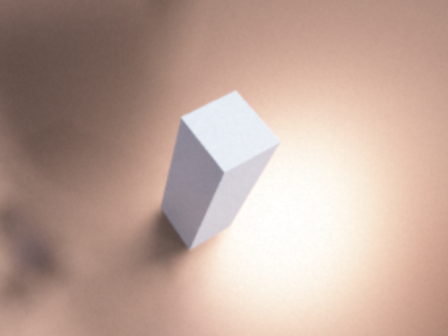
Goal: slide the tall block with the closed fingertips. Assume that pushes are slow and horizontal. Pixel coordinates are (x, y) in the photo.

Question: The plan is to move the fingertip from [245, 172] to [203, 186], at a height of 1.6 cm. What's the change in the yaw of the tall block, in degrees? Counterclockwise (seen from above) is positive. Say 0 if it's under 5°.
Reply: 15
